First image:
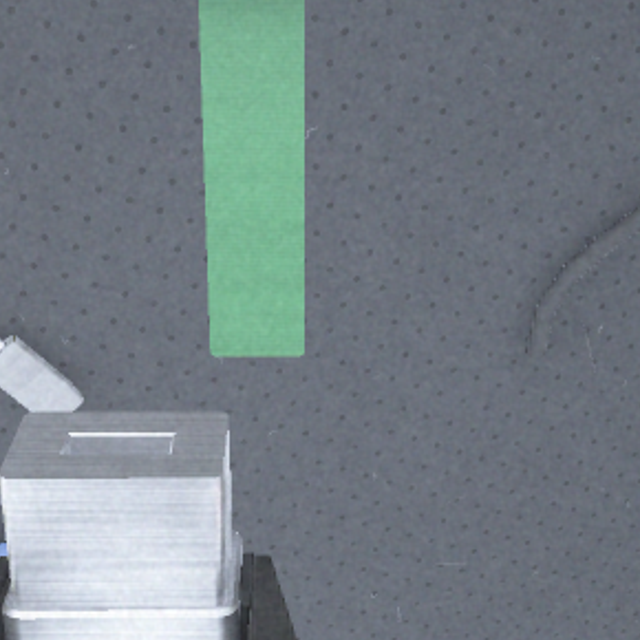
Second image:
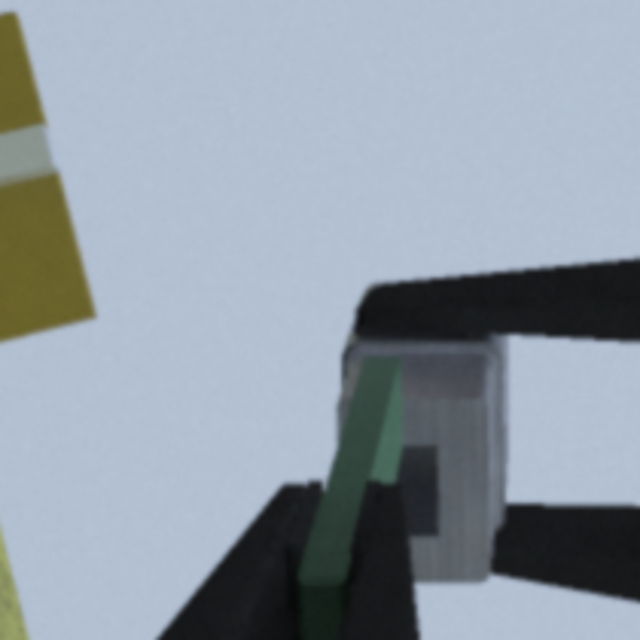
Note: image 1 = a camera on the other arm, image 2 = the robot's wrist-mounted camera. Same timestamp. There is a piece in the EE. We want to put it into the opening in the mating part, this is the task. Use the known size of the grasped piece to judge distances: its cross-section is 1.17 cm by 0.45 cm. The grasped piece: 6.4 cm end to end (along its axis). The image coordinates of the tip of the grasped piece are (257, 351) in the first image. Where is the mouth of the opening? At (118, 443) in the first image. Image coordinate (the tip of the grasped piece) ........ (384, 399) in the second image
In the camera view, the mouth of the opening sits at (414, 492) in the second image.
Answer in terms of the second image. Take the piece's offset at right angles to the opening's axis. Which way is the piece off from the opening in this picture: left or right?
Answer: left

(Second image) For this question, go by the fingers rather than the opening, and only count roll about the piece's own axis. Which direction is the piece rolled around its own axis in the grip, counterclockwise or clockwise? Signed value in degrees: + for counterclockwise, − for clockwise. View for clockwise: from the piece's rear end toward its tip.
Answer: 0

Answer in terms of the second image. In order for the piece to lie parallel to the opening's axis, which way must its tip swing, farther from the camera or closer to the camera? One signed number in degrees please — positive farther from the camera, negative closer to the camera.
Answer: 0

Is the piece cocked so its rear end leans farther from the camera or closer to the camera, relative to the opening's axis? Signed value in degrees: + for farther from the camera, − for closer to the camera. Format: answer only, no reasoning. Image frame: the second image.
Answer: 0

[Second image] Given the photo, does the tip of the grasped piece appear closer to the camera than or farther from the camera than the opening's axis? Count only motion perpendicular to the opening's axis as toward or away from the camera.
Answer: closer

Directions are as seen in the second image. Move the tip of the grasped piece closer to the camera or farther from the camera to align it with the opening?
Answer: farther

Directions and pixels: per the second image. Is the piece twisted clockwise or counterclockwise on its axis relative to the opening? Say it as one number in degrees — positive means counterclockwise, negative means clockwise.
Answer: 0
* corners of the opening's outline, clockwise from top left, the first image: (70, 433), (172, 433), (168, 453), (63, 453)
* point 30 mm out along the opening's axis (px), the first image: (102, 212)
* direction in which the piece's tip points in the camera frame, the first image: [0.00, 0.89, 0.46]
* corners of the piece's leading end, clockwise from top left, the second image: (369, 359), (396, 359), (398, 437), (372, 437)
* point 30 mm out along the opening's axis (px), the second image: (396, 590)
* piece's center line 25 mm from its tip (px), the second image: (364, 475)
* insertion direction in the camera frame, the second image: [-0.02, -0.36, 0.93]
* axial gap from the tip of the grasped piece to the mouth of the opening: 12 mm
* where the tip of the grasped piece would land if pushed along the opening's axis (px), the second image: (391, 368)
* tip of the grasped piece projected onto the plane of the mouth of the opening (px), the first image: (258, 434)
